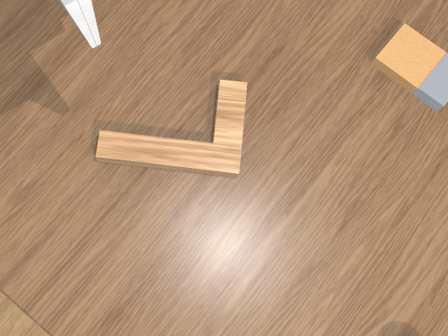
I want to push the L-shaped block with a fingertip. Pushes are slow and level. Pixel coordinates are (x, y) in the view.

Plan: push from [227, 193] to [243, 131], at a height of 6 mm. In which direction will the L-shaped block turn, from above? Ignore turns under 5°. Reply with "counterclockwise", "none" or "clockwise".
counterclockwise
